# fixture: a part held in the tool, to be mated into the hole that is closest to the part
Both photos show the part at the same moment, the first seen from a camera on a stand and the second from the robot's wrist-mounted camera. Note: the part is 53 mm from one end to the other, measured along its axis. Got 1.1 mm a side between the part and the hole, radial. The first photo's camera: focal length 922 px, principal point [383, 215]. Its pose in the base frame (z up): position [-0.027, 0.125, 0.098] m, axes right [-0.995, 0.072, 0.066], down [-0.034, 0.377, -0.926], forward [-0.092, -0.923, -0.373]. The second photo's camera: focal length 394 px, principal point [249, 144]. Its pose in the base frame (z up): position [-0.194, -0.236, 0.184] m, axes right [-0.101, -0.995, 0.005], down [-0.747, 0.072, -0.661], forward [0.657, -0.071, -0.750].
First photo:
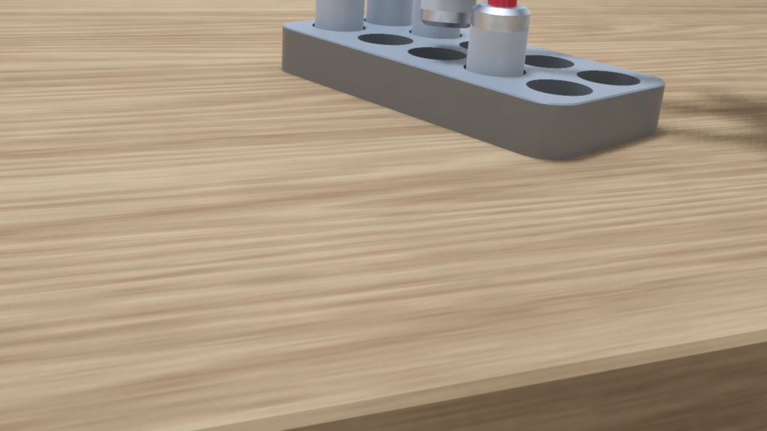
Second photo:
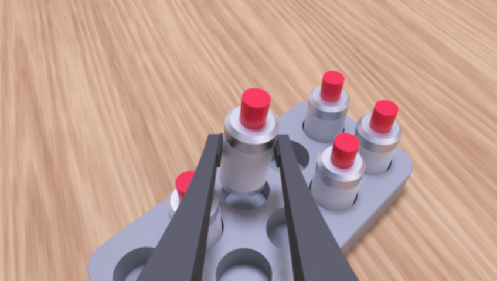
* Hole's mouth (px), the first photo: [437, 53]
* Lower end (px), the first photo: [446, 25]
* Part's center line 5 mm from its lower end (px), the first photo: [447, 13]
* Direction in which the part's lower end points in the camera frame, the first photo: [-0.07, 0.96, 0.27]
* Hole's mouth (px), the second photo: [245, 189]
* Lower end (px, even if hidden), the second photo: [242, 180]
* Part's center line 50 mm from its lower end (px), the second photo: [255, 103]
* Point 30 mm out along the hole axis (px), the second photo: [245, 150]
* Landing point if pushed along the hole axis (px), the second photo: [242, 194]
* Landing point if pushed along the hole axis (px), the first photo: [443, 54]
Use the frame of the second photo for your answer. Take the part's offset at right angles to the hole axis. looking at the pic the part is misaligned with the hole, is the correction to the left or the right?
to the right
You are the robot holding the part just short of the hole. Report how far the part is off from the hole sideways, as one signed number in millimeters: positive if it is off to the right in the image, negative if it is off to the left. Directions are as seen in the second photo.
-1.5 mm
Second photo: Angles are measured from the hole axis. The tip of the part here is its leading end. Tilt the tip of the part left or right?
Right
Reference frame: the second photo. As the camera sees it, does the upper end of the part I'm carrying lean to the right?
Yes
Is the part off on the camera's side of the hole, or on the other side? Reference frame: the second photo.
the camera's side
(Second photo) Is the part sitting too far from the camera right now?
No
